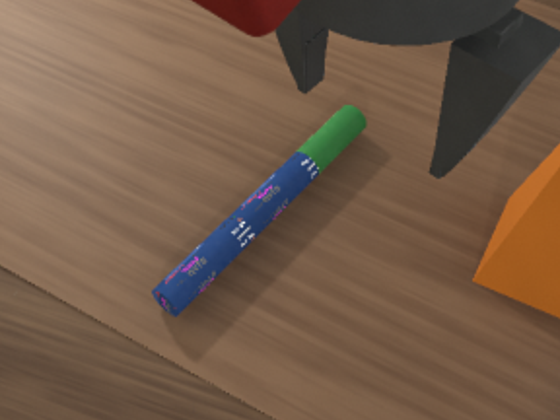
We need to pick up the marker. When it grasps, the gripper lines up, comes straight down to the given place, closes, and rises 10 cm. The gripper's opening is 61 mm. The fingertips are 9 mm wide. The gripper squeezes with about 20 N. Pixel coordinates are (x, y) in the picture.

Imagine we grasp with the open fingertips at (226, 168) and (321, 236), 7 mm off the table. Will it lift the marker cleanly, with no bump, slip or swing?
Yes.
